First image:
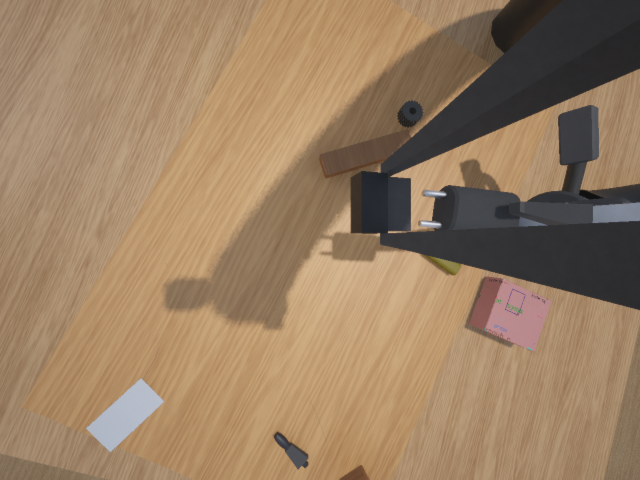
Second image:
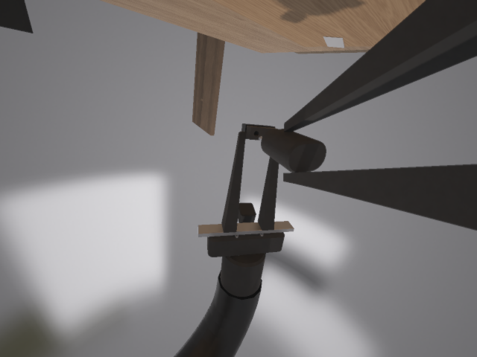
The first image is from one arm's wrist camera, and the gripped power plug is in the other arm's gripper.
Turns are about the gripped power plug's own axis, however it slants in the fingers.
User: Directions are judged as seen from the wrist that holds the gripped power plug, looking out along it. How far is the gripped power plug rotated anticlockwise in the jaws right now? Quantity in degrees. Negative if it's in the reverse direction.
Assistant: 8
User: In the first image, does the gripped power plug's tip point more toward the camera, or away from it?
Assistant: Toward
